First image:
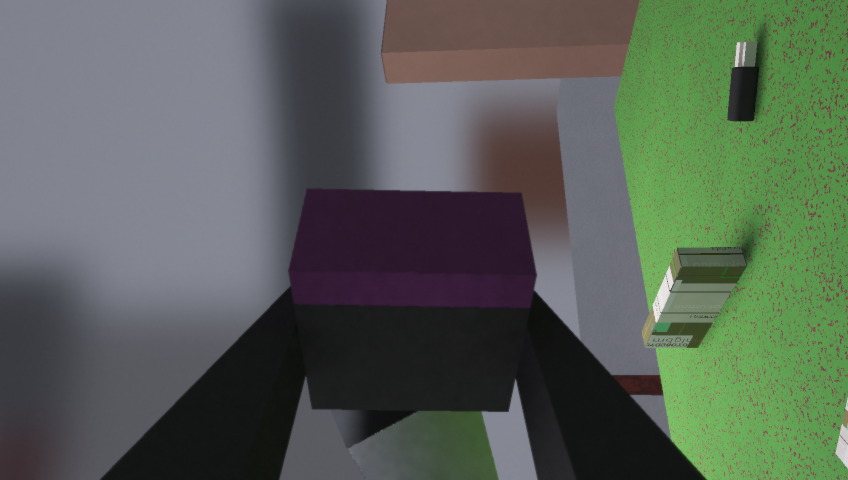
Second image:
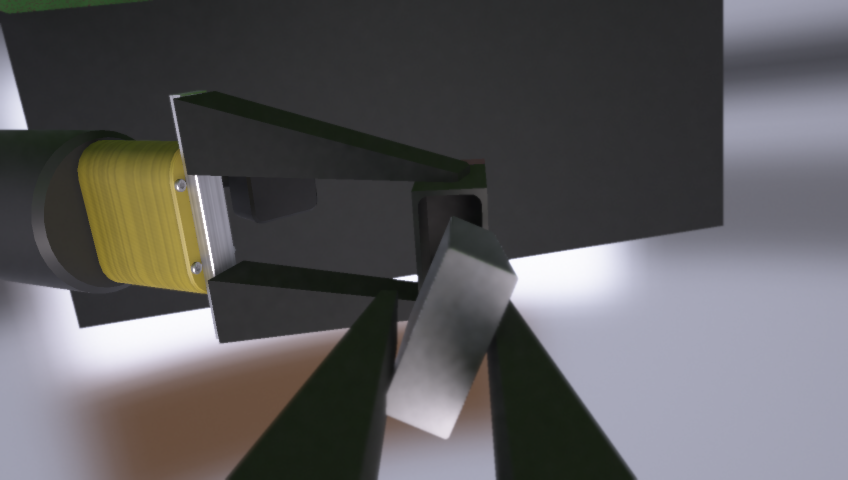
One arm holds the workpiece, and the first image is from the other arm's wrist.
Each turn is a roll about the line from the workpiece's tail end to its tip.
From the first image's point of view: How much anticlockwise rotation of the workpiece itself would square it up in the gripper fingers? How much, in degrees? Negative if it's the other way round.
-21
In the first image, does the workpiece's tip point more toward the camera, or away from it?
Toward
